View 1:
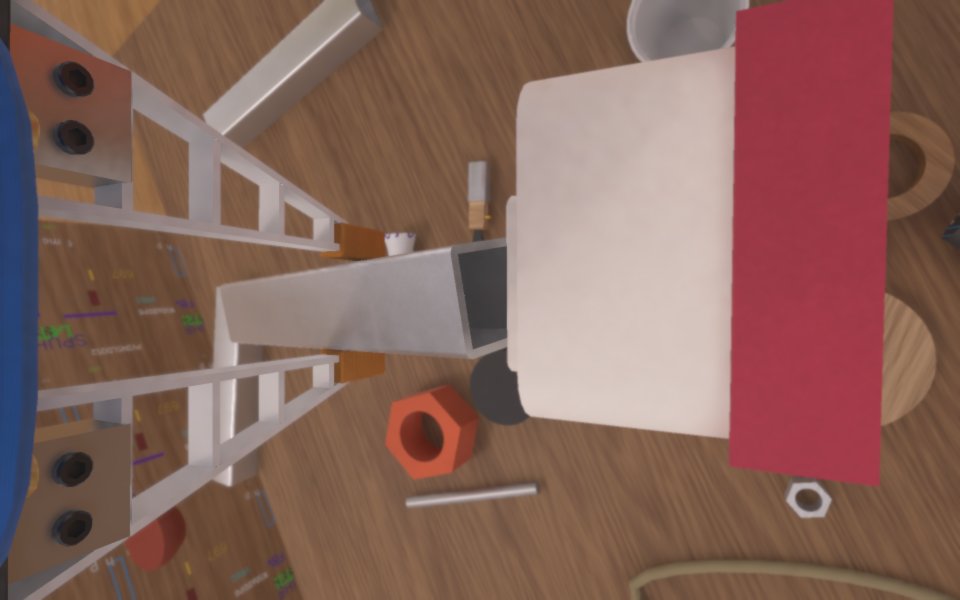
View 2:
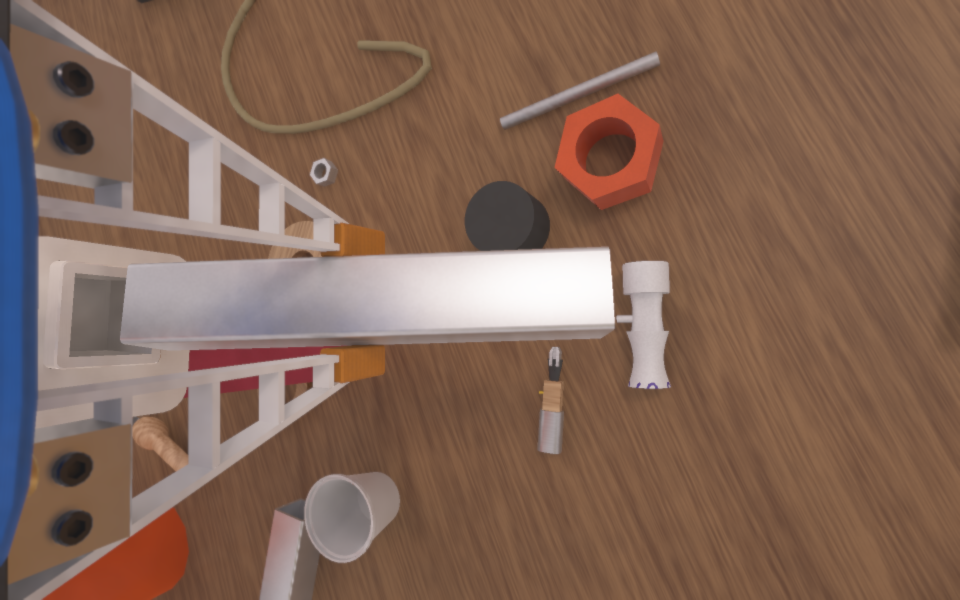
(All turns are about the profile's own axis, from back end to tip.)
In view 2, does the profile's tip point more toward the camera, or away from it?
away

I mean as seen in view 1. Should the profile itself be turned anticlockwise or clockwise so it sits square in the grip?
clockwise
